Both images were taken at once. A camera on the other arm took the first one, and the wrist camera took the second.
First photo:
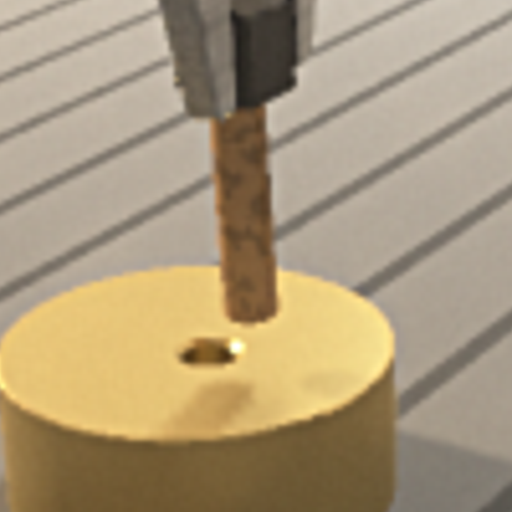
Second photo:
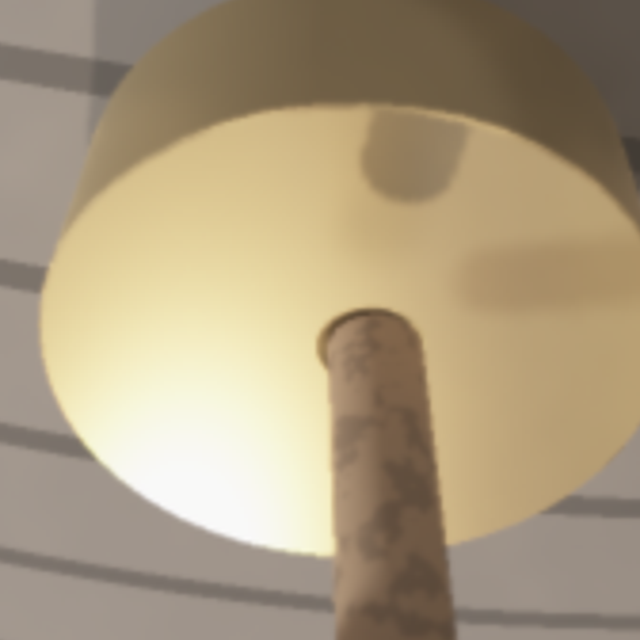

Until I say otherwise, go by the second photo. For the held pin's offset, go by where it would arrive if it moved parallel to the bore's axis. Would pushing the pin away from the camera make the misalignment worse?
No
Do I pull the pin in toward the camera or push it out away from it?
Push it out away from the camera, 8.3 mm.
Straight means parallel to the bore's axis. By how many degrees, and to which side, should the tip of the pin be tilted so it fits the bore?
2.6° to the right
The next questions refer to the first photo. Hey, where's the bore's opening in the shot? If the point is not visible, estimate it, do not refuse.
[208, 351]
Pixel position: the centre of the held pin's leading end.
[251, 311]
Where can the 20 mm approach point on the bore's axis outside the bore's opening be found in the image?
[202, 241]
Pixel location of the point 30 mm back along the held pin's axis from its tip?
[239, 140]
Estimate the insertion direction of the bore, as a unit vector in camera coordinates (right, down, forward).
[0.06, 0.91, 0.41]
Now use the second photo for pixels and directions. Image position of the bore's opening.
[371, 347]
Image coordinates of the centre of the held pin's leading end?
[375, 349]
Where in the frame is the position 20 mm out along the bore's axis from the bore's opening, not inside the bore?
[371, 496]
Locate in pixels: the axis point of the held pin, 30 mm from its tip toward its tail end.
[394, 617]
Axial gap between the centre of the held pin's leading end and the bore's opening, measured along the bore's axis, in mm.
8.8 mm
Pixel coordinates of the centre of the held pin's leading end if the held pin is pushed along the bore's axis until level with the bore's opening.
[374, 287]
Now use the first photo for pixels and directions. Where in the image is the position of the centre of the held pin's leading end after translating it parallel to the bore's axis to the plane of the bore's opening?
[253, 360]
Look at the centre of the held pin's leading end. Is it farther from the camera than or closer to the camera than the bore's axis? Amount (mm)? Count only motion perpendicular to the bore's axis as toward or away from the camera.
closer, 4.0 mm
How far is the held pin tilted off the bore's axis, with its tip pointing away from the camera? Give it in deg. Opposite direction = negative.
2.2
